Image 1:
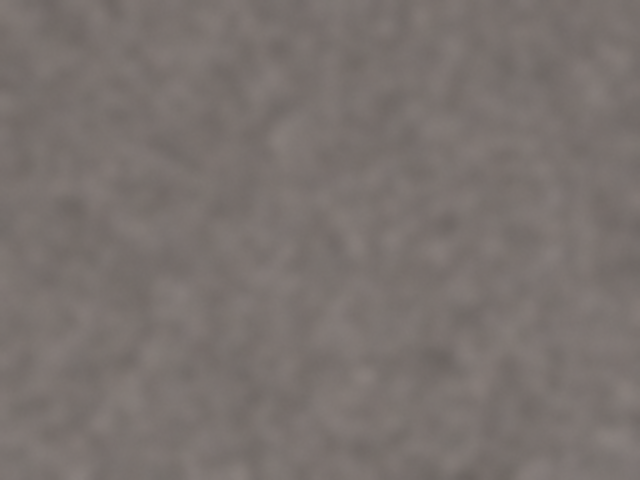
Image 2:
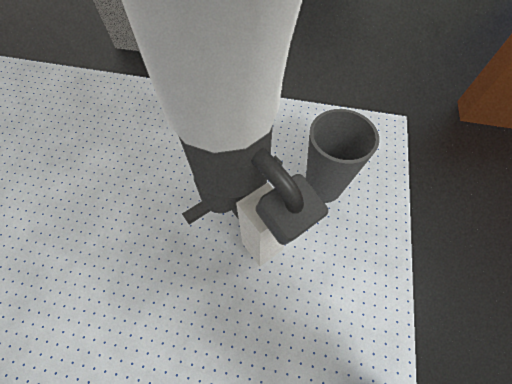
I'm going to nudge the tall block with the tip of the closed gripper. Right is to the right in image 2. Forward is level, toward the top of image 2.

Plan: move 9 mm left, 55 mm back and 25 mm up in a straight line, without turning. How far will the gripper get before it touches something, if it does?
About 6 mm
